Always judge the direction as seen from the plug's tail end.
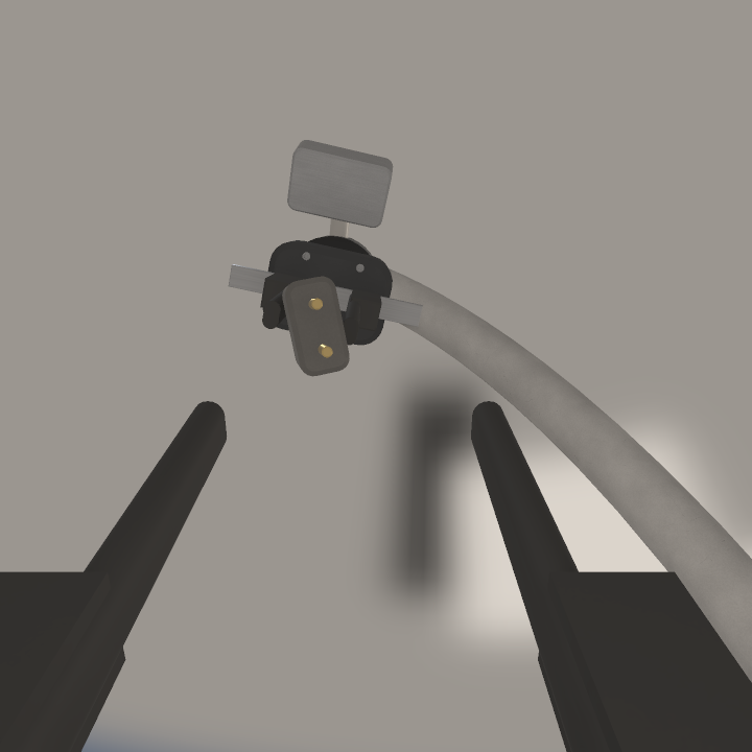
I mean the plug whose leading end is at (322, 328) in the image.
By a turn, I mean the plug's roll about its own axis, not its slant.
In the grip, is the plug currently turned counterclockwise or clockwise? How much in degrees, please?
clockwise, 23°
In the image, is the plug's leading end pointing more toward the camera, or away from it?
toward
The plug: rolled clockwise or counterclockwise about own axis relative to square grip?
clockwise
